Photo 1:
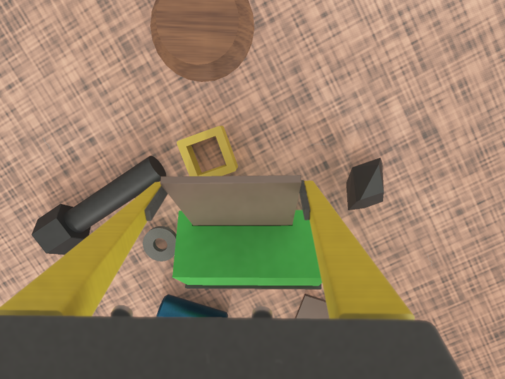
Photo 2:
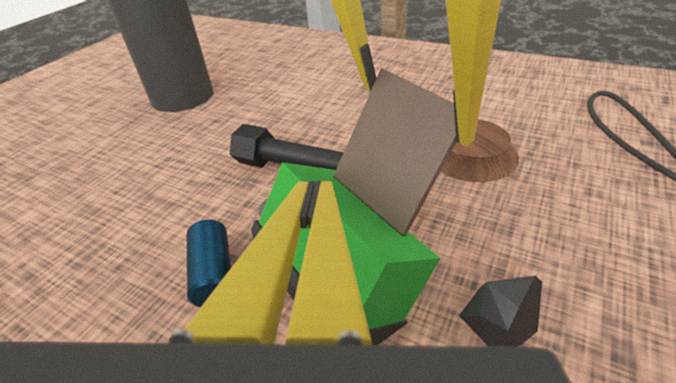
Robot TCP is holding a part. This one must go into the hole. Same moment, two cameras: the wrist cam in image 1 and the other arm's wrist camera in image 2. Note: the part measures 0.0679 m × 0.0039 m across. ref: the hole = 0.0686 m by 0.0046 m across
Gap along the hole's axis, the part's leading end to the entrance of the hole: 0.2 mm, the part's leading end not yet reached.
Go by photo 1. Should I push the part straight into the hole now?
Yes. It's lined up and straight, so push it straight in.
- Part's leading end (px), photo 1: (242, 222)
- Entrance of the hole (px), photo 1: (242, 222)
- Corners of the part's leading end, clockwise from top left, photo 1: (193, 219), (292, 219), (292, 225), (193, 225)
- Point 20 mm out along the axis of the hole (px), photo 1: (239, 213)
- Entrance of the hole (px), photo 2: (366, 203)
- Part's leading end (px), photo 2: (366, 203)
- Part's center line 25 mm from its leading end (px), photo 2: (384, 167)
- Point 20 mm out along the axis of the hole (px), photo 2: (380, 174)
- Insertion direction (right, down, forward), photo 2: [-0.39, 0.86, 0.33]
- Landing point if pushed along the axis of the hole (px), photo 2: (366, 203)
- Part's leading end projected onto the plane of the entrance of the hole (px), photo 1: (242, 222)
